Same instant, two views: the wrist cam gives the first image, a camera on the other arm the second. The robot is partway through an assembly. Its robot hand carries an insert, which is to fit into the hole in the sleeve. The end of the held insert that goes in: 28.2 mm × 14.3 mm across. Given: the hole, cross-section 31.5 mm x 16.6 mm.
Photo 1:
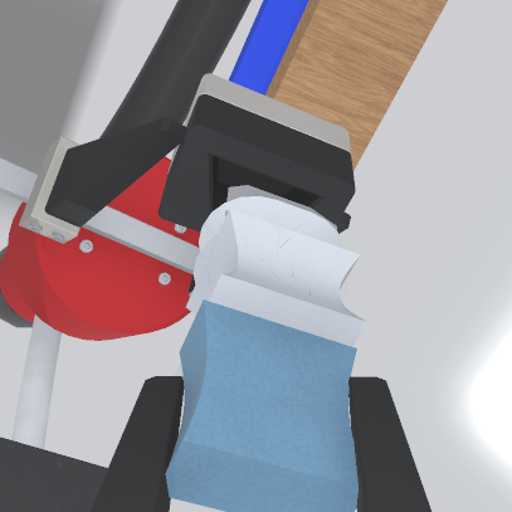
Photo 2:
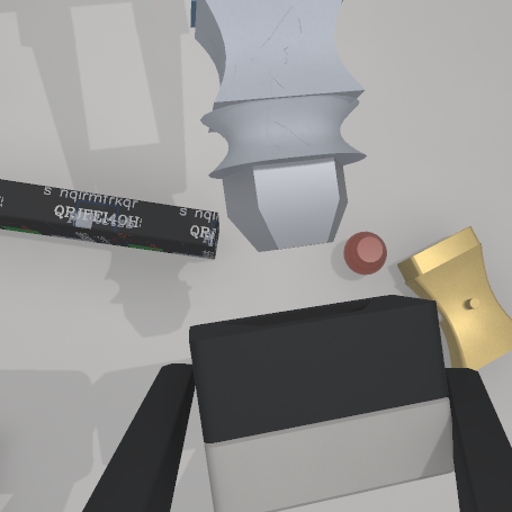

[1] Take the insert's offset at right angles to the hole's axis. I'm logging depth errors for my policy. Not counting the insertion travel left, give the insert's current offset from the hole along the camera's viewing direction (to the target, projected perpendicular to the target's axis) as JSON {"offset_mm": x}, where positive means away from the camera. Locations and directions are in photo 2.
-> {"offset_mm": 8}
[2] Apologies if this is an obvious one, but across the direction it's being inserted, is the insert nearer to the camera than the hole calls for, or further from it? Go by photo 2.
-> further
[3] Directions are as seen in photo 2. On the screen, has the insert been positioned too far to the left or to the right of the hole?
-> It has been positioned too far to the right.
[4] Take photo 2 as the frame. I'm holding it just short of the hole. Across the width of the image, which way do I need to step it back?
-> To the left.
